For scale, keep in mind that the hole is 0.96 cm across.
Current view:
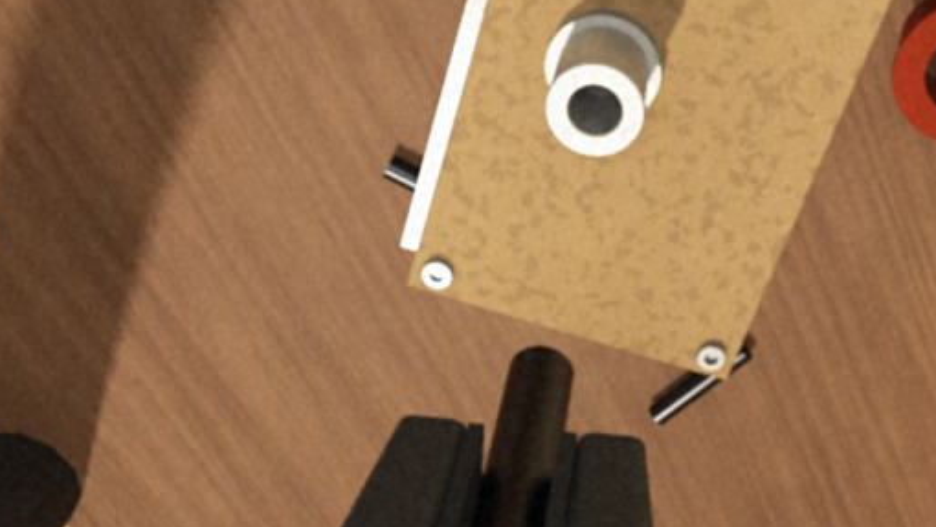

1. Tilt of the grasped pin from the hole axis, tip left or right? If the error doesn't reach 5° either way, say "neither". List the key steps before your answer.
Tip at (541, 373)
20 mm back along its center line: (521, 473)
If it were straight, that would be at (520, 473)
The difference has a component of 0.5 px right
At about 9.27 px/mm, that's 0.5 / 9.27 = 0.1 mm
Its back end leans asin(0.1 / 20) = 0° that way
Final answer: neither

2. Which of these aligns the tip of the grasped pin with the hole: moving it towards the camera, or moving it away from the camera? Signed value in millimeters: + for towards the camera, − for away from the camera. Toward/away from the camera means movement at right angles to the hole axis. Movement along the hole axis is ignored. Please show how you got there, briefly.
Tip at (541, 373), hole at (594, 111)
Gap along the axis ≈ 84.4 mm
Pushed straight in, it lands at (594, 112)
Its miss has a component of 1.1 px away from the camera
Scale that way ≈ 5.29 px/mm
Offset = 1.1 / 5.29 = 0.2 mm
Final answer: 0.2

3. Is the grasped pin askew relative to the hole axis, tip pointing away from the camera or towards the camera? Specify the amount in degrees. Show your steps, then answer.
Tip at (541, 373)
20 mm back along its center line: (521, 473)
If it were straight, that would be at (520, 473)
The difference has a component of 0.0 px towards the camera
At about 7.3 px/mm, that's 0.0 / 7.3 = 0.0 mm
Its back end leans asin(0.0 / 20) = 0° that way
Final answer: 0°
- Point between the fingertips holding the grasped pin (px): (520, 477)
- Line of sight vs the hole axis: 22°
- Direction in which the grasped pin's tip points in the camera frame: [-0.03, -0.51, 0.86]
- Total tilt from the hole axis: 0°
